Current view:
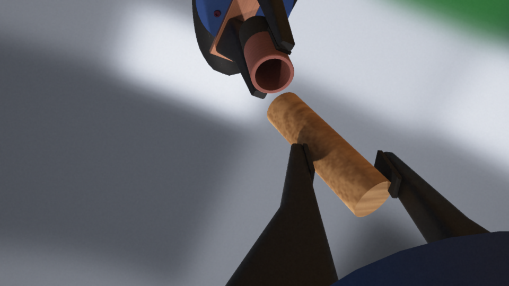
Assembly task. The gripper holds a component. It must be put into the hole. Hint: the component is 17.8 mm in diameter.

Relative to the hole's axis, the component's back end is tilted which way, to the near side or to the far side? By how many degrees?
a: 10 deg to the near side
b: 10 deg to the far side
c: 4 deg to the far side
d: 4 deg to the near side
b

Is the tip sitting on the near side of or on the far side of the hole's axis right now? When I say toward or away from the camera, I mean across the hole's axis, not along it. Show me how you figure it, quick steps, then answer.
Tip at (283, 108), hole at (272, 75)
Gap along the axis ≈ 22.7 mm
Pushed straight in, it lands at (274, 84)
Its miss has a component of 8.9 px to the far side
Scale that way ≈ 1.66 px/mm
Offset = 8.9 / 1.66 = 5.4 mm
Final answer: far side

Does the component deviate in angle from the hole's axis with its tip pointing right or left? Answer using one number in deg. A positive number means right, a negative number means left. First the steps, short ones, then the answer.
Tip at (283, 108)
50 mm back along its center line: (351, 176)
If it were straight, that would be at (310, 182)
The difference has a component of 41.1 px right
At about 2.64 px/mm, that's 41.1 / 2.64 = 15.6 mm
Its back end leans asin(15.6 / 50) = 18° that way, so its tip points left
Final answer: -18

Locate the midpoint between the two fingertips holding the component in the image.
(340, 155)

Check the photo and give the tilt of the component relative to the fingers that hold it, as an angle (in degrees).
36

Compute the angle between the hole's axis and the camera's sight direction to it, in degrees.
31

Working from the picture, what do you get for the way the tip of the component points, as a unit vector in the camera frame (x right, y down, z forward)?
[-0.48, -0.59, 0.64]

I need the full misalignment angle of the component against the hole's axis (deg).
21
